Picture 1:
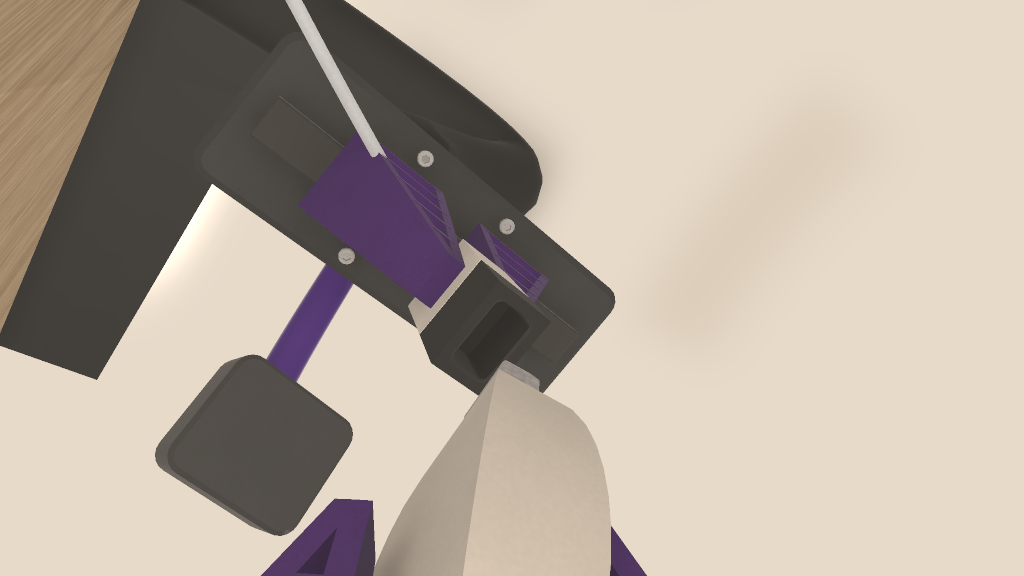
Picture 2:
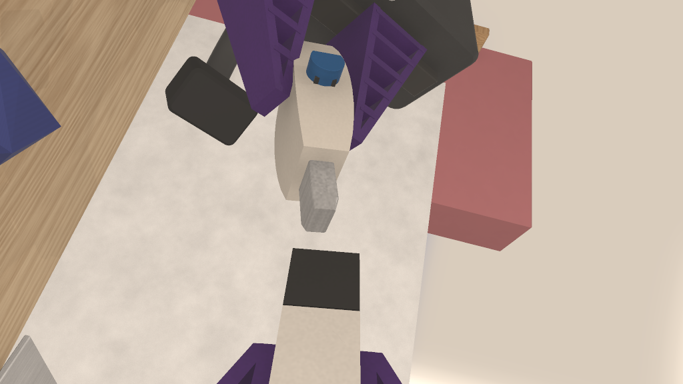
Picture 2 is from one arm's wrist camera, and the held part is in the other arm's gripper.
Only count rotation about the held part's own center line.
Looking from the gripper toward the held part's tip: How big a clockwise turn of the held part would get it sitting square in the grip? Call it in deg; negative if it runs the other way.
-26

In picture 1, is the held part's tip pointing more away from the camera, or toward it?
Away

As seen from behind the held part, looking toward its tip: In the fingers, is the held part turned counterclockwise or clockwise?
Clockwise
